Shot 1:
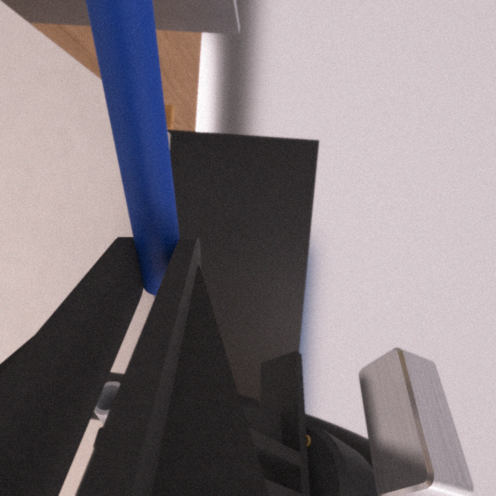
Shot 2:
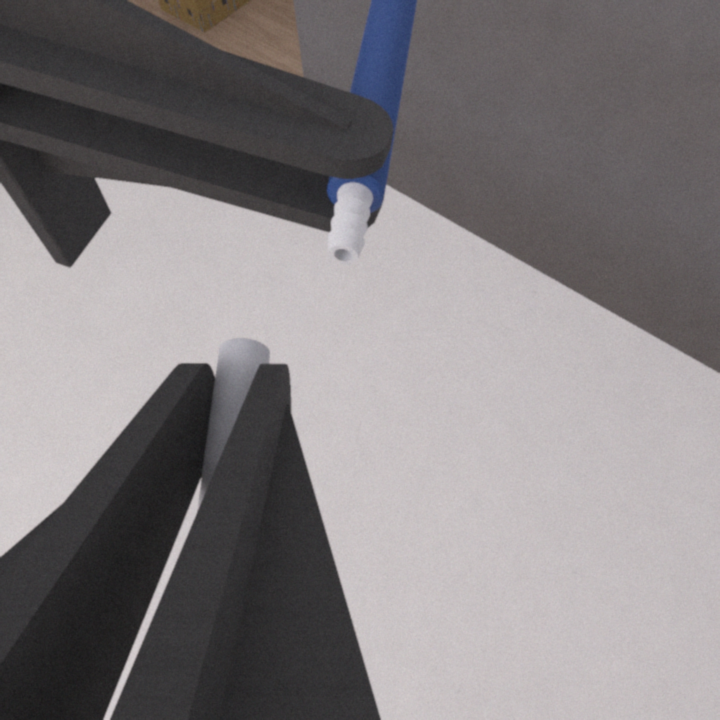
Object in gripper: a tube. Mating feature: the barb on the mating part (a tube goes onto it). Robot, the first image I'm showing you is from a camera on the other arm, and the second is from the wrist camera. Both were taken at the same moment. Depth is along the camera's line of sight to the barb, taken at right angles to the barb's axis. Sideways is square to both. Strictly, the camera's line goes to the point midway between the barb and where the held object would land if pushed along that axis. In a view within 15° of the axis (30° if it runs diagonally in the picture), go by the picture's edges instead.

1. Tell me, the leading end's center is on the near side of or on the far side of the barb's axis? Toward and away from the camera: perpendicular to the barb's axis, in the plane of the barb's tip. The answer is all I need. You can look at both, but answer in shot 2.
Far side
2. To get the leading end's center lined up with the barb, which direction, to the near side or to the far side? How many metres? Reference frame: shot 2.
Near side, 0.0193 m
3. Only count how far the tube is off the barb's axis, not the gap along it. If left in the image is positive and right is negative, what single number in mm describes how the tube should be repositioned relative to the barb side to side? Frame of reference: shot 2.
-14.0 mm
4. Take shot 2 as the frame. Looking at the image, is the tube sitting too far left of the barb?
Yes
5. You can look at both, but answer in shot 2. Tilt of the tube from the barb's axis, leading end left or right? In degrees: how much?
Left, 8 degrees
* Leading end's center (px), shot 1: (108, 397)
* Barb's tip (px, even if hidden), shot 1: (169, 320)
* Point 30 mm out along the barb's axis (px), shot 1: (179, 379)
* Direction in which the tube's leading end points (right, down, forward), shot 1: [0.01, -0.72, -0.70]
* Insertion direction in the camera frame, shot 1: [0.01, -0.81, -0.59]
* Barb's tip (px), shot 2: (343, 255)
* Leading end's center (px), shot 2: (245, 349)
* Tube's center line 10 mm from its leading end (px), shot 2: (239, 395)
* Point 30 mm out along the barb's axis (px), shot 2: (313, 401)
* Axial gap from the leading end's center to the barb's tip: 0.0143 m
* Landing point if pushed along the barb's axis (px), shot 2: (261, 292)
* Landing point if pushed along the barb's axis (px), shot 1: (97, 366)
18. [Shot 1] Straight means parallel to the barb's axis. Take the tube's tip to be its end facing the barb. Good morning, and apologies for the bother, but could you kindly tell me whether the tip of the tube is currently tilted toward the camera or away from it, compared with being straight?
Toward
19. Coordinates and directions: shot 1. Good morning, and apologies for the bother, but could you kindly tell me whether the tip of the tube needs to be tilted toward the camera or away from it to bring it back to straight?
Away
